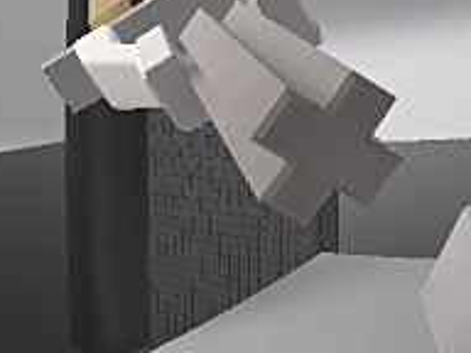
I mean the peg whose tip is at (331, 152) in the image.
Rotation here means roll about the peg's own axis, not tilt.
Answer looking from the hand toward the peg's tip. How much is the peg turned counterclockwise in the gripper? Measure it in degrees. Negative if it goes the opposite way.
-22.1

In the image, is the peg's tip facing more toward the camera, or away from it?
Toward

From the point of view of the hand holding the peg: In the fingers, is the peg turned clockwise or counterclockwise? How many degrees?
22.1 deg clockwise

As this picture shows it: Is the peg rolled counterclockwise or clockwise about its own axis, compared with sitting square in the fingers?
Counterclockwise

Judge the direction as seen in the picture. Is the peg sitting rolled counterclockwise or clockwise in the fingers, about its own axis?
Counterclockwise
